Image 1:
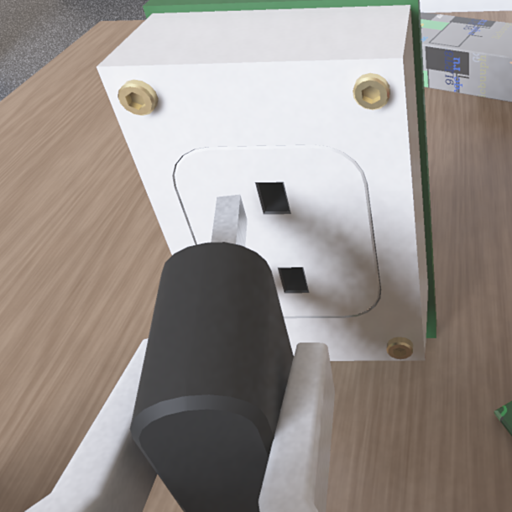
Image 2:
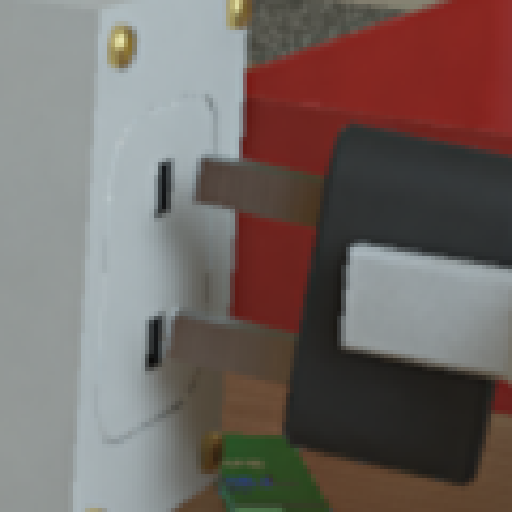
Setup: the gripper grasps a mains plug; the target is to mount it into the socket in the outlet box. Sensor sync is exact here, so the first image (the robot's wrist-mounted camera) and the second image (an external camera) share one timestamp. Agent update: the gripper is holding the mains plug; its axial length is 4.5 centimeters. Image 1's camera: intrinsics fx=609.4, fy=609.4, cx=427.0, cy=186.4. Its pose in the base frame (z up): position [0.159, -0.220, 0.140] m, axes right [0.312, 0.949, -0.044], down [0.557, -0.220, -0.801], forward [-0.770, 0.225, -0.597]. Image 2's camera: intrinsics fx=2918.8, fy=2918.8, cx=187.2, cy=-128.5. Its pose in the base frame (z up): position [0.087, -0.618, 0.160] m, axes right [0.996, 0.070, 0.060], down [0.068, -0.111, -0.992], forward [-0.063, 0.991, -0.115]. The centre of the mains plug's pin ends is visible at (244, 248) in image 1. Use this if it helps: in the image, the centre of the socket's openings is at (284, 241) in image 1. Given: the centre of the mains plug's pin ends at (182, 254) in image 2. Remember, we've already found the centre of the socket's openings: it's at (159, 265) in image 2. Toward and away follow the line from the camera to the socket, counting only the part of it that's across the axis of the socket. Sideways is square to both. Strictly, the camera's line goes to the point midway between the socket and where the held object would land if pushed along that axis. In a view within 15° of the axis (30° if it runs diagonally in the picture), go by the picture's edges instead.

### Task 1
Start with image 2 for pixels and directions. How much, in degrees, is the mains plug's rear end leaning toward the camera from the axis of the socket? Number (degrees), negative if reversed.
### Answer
-12

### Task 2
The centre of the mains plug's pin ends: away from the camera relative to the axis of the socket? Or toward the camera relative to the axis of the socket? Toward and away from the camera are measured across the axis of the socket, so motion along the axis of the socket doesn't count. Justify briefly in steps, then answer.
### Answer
Image 2: tip at (182, 254), socket at (159, 265)
Image 1: tip at (244, 248), socket at (284, 241)
Let g be the gap along the axis, d the offset away from image 2's camera, and s the offset downward in image 2
s ≈ -2.0 mm
In image 2 it looks 2.9 mm out along the axis: 0.92 g + 0.39 d = 2.9
In image 1 it looks -6.6 mm across the axis (right is positive): 0.99 d + 0.14 s = -6.6
Solving: g = 5.9 mm, d = -6.4 mm
=> Toward

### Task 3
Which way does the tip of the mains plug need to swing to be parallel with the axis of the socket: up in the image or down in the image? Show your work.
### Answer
Tip at (182, 254)
20 mm back along its center line: (324, 285)
If it were straight, that would be at (318, 277)
The difference has a component of 7.3 px down in the image
At about 7.5 px/mm, that's 7.3 / 7.5 = 1.0 mm
Its rear end leans asin(1.0 / 20) = 3° that way, so its tip points up in the image
=> Down

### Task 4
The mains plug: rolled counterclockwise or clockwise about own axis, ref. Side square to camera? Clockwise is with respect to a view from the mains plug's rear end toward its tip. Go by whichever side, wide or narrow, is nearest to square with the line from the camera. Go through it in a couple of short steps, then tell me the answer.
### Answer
Across its tip, its midline runs from (165, 353) to (199, 153)
Square to the camera, that would run from (160, 356) to (204, 152)
So it's rolled about 14° counterclockwise
=> Counterclockwise

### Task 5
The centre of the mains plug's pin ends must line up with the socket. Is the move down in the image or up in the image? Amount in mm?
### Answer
Down, 2.0 mm

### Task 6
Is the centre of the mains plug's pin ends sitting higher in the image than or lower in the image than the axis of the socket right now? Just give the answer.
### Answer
Higher
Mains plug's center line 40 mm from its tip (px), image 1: (229, 454)
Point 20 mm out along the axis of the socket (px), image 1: (259, 318)
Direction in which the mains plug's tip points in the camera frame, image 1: [-0.16, -0.66, 0.73]
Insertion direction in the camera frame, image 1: [0.03, -0.60, 0.80]
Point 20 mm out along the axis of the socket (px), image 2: (292, 287)
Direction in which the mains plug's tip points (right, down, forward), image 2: [-0.96, -0.18, 0.20]
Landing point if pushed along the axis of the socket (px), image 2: (144, 247)
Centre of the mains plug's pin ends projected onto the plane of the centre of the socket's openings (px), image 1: (252, 228)

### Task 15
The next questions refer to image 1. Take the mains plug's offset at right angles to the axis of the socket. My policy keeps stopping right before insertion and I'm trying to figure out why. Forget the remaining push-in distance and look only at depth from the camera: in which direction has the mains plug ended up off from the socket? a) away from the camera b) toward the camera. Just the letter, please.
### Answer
b

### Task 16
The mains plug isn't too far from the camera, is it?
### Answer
No, it isn't.
